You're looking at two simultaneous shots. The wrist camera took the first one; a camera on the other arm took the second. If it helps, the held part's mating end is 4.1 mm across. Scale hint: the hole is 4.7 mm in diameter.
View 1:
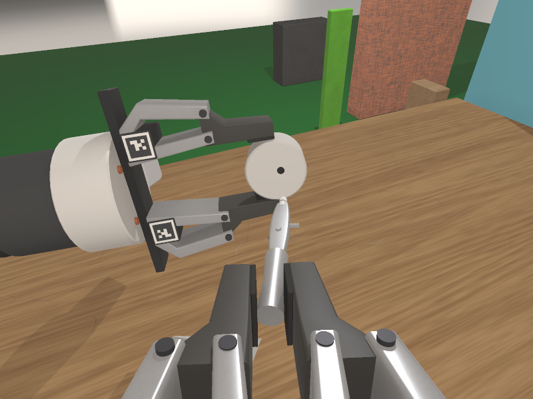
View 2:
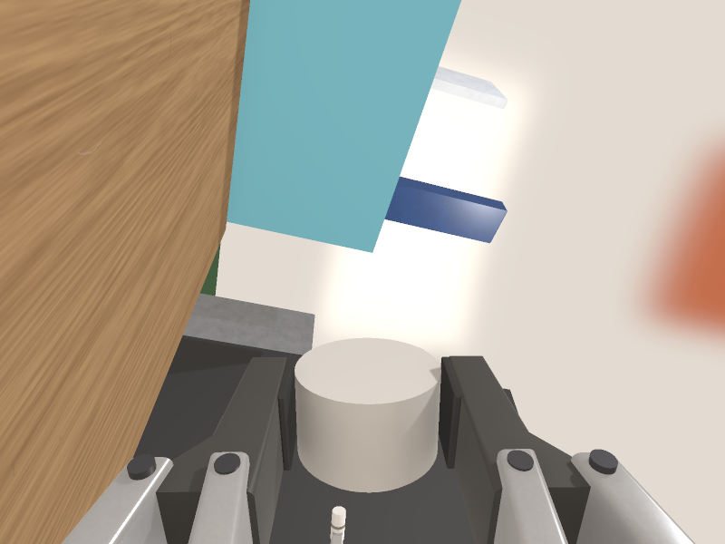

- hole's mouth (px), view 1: [280, 170]
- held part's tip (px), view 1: [283, 199]
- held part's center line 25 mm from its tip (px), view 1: [280, 224]
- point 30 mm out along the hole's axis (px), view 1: [282, 189]
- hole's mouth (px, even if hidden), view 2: [369, 438]
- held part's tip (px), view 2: [339, 510]
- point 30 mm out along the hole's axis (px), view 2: [368, 526]
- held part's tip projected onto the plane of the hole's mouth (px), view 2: [338, 439]
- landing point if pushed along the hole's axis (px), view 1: [282, 183]
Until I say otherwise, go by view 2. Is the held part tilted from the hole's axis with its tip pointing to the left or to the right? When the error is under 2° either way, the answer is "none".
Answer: right
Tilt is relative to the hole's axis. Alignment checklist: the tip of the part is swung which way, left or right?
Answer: right
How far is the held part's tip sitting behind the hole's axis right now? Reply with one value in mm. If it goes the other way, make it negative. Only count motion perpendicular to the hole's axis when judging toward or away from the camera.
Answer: -0.2
